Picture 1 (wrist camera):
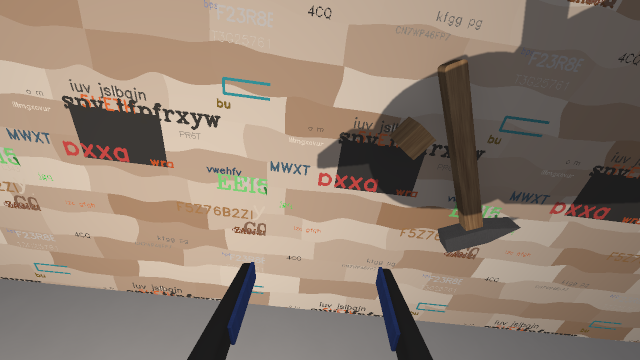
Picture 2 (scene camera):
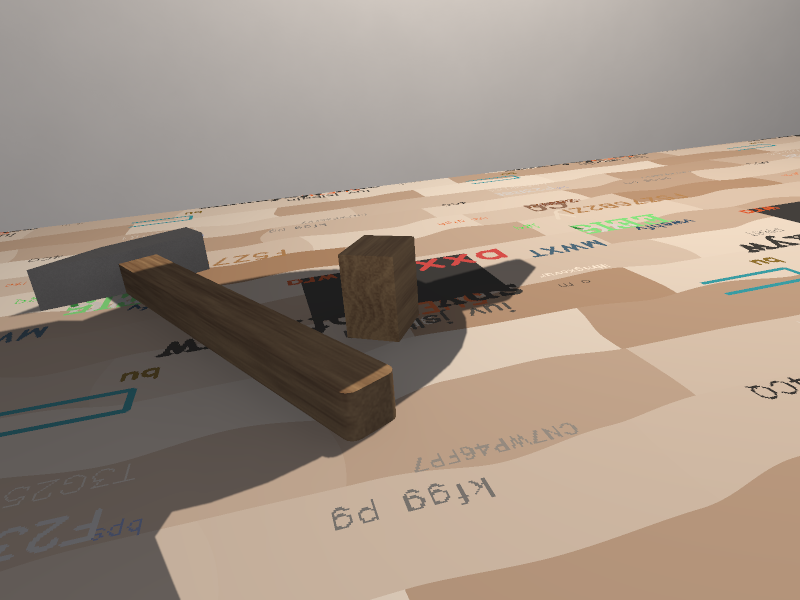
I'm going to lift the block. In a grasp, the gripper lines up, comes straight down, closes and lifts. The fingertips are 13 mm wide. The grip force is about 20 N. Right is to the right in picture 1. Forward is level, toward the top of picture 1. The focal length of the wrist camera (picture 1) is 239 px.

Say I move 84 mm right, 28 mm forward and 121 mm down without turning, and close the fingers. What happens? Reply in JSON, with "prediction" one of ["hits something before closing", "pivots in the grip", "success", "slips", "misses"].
{"prediction": "slips"}
